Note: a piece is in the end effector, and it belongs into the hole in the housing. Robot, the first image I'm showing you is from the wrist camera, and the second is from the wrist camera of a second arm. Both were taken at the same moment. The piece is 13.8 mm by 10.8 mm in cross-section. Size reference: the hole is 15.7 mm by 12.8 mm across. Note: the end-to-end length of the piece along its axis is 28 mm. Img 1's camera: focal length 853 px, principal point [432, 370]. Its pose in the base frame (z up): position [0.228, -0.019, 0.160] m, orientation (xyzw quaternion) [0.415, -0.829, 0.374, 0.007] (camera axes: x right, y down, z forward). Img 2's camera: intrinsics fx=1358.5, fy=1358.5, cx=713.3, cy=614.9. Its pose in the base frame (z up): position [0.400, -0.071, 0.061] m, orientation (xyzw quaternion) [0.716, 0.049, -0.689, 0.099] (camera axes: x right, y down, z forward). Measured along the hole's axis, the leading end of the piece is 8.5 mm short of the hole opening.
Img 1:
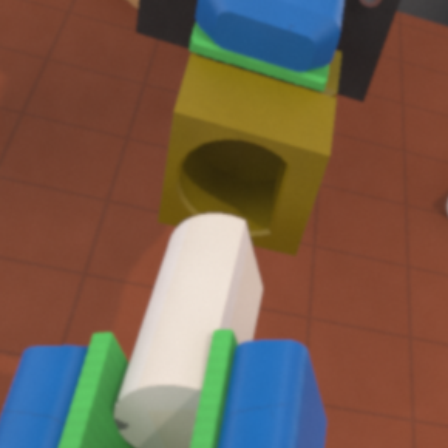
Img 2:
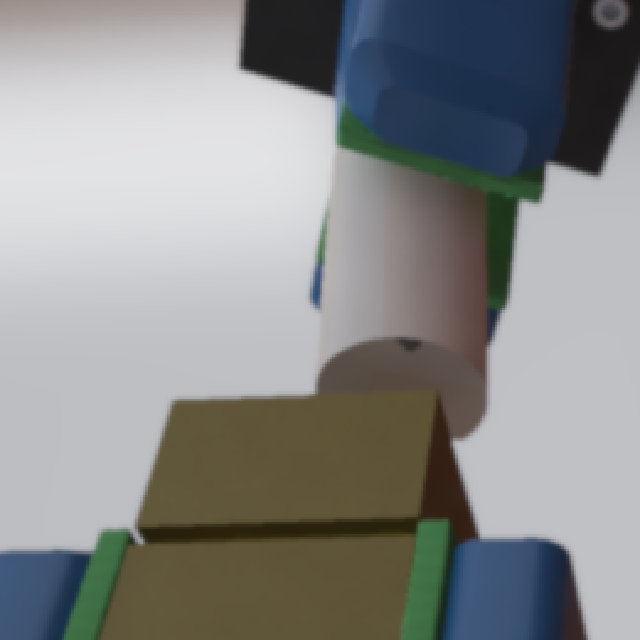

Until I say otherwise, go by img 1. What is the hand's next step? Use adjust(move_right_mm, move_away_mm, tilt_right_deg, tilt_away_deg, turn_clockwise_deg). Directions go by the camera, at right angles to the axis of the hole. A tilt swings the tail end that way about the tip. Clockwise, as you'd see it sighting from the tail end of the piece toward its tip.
adjust(0.3, -3.9, 2, 5, 23)
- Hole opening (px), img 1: [240, 190]
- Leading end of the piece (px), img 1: [224, 256]
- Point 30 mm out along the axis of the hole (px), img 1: [203, 375]
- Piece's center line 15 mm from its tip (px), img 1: [202, 340]
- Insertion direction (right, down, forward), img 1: [0.00, -0.81, 0.59]
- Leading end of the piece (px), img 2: [402, 398]
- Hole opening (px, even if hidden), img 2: [340, 482]
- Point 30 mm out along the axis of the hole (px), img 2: [389, 230]
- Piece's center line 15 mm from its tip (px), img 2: [406, 270]
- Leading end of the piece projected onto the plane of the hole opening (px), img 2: [389, 478]
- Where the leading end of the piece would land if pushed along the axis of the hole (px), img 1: [233, 210]
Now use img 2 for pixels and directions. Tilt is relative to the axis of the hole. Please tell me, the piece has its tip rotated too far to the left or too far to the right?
Too far to the right.
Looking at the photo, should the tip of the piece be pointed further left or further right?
It should be pointed further left.
